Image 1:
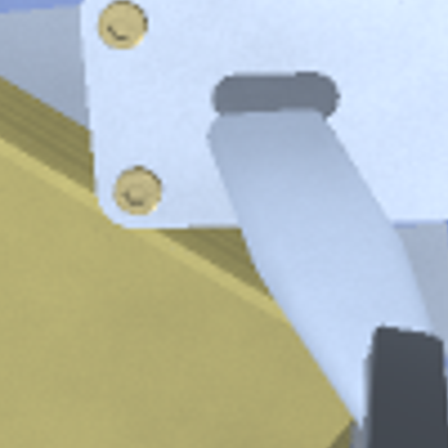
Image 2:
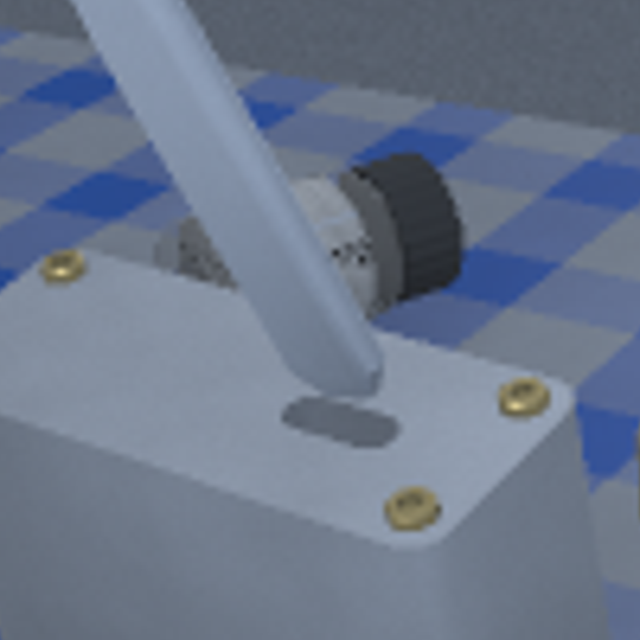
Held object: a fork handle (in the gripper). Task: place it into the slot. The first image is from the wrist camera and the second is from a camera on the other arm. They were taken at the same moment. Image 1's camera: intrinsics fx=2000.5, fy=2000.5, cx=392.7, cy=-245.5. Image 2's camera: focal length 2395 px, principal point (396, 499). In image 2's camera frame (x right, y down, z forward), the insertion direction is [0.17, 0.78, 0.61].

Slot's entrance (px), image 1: (275, 98)
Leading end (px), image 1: (263, 124)
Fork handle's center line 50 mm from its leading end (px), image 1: (331, 258)
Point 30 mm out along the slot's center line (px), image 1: (242, 202)
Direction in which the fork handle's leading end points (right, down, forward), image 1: [-0.20, -0.08, 0.98]
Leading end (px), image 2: (352, 389)
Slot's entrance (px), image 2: (341, 421)
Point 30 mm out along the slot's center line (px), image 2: (291, 204)
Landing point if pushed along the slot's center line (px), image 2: (358, 415)
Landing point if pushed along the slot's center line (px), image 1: (267, 112)
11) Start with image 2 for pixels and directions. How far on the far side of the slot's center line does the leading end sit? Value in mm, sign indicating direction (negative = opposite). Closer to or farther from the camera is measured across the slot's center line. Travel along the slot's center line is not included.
0.6
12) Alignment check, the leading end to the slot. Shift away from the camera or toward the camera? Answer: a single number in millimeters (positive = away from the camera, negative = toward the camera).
-0.6
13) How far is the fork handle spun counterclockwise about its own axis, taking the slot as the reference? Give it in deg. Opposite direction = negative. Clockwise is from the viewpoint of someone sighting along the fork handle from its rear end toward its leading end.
-3.4
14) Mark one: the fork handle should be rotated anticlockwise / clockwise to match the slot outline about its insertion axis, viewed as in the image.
anticlockwise
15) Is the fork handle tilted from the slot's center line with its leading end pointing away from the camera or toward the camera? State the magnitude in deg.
Toward, 6.1°
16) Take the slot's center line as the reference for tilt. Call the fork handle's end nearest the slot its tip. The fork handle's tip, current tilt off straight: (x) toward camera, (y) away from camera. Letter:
x
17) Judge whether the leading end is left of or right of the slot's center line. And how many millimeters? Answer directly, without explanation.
Right, 2.1 mm
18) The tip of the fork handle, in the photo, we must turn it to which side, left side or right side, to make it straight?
left
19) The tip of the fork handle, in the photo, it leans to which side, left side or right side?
right
